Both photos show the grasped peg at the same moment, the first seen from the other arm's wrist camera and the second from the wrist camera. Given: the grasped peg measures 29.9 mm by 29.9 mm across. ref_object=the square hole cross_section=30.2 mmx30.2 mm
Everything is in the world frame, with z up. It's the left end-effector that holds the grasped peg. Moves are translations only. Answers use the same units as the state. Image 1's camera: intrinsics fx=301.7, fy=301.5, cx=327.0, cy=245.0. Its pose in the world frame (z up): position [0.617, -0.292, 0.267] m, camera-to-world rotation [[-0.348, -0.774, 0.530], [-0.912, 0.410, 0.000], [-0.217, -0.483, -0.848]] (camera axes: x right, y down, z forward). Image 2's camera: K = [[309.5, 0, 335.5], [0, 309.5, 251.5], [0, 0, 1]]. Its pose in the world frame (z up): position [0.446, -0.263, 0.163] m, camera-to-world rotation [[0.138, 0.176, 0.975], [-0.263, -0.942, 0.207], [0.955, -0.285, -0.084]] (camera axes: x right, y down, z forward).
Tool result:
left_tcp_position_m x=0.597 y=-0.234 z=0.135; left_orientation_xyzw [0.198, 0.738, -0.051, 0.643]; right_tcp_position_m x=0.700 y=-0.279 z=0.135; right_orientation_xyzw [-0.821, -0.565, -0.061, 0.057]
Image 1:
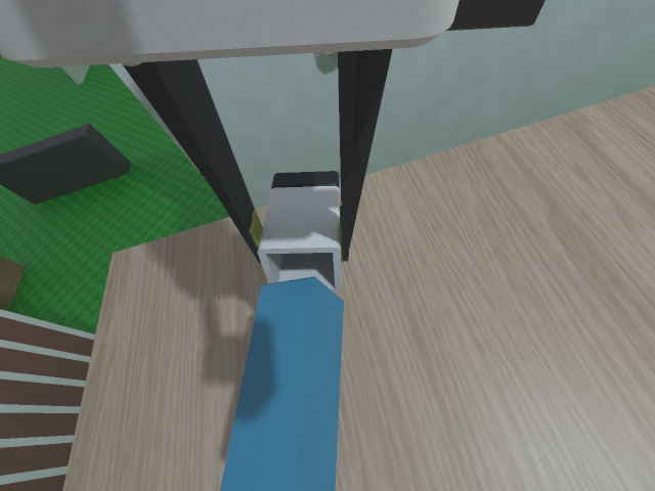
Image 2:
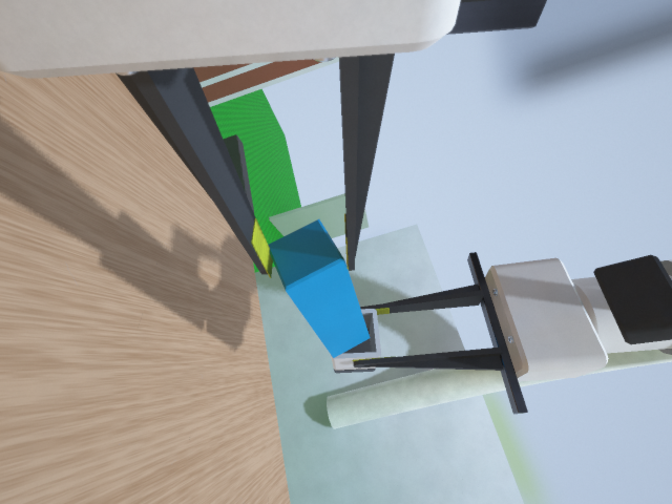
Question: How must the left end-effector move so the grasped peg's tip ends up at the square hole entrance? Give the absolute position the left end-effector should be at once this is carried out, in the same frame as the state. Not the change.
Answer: x=0.603 y=-0.238 z=0.142
